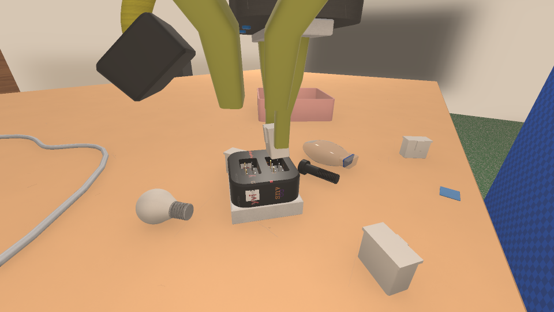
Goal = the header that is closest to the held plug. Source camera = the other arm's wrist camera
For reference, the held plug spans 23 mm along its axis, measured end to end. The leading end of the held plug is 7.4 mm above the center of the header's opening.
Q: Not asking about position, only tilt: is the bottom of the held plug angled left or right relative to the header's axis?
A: right
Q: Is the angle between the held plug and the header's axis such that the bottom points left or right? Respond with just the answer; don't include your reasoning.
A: right
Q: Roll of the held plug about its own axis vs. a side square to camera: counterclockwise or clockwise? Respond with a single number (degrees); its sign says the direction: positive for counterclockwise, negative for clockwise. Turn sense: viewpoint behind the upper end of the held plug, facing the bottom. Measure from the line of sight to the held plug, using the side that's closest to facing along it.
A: 10
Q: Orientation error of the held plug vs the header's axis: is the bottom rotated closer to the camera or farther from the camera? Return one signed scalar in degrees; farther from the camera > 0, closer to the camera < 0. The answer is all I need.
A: -10
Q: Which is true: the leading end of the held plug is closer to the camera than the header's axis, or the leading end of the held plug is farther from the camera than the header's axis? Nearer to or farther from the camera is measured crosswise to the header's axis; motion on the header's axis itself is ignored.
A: farther
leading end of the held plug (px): (277, 153)
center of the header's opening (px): (276, 163)
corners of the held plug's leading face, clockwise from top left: (266, 151), (282, 148), (290, 156), (271, 159)
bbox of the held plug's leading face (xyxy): [266, 148, 290, 159]
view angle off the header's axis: 62°
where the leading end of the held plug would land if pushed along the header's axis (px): (277, 161)
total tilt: 12°
